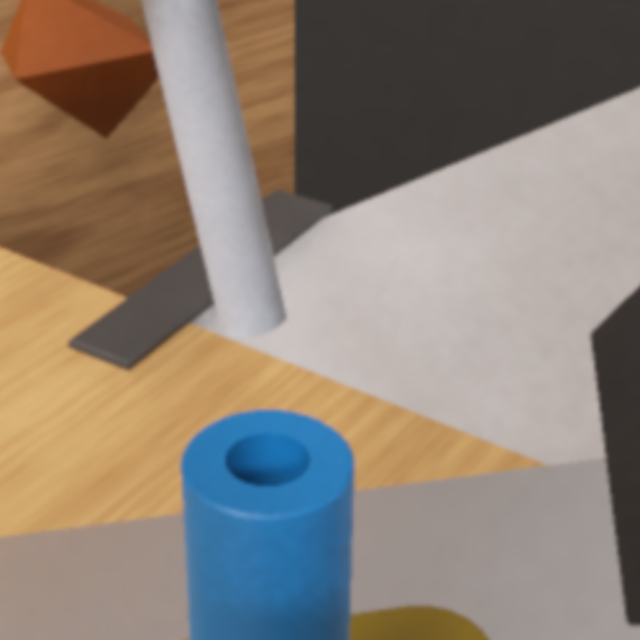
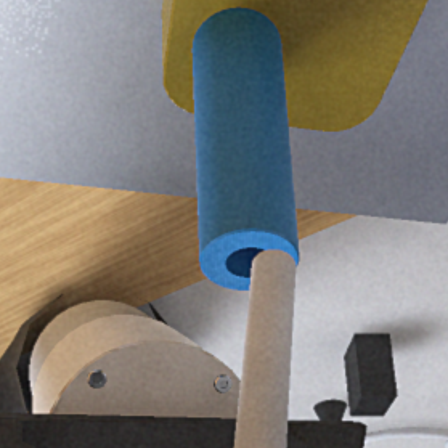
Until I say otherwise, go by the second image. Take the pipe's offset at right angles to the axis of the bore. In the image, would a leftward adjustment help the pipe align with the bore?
Yes

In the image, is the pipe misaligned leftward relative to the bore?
No

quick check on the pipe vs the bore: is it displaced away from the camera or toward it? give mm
toward the camera, 11.9 mm

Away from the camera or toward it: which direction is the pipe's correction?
Away from the camera.

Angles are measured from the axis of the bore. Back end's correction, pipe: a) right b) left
a

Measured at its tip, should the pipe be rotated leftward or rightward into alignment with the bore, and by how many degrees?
Leftward, 6°

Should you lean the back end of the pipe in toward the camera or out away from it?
away

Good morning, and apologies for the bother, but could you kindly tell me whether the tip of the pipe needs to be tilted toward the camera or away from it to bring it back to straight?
Toward
